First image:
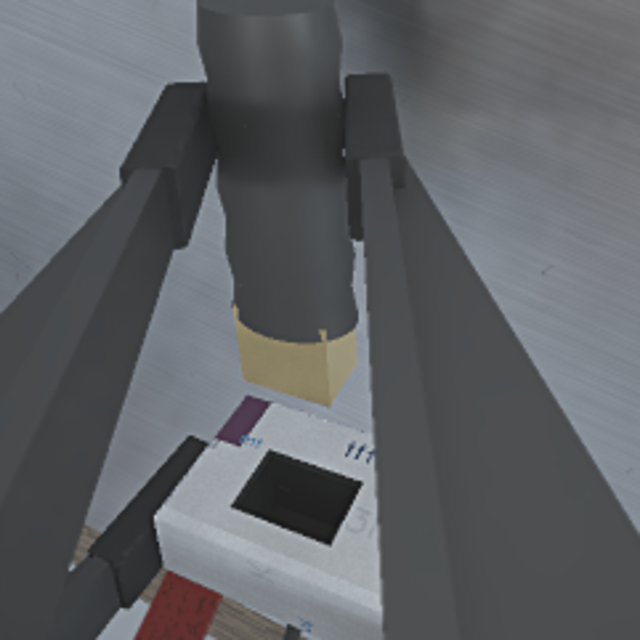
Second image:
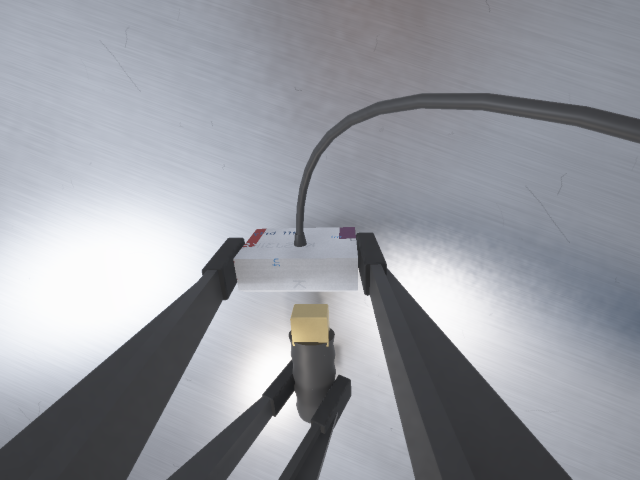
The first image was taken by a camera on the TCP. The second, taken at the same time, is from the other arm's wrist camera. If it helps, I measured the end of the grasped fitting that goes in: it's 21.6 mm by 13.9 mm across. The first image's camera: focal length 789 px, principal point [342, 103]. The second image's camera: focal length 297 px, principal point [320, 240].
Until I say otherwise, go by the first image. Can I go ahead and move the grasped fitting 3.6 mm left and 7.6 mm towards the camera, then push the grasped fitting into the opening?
Yes. It's already straight, so go ahead.
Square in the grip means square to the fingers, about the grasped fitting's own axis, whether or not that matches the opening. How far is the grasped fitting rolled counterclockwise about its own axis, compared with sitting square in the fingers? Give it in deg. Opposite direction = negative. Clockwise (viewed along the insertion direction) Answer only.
-25
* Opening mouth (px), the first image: [297, 494]
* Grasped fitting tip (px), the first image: [301, 374]
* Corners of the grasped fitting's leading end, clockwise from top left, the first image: [275, 344], [355, 366], [329, 407], [246, 381]
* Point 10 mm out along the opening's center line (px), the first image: [294, 462]
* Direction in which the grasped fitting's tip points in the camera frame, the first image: [0.06, 0.92, 0.40]
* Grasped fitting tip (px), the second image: [309, 310]
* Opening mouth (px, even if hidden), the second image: [302, 276]
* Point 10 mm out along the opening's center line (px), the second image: [304, 292]
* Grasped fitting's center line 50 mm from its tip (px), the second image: [314, 373]
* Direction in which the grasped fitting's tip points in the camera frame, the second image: [-0.05, -0.92, -0.38]
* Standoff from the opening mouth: 27.6 mm
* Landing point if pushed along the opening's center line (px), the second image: [306, 269]
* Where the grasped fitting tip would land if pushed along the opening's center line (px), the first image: [310, 465]
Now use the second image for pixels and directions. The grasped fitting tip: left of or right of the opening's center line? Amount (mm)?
Right, 2.4 mm
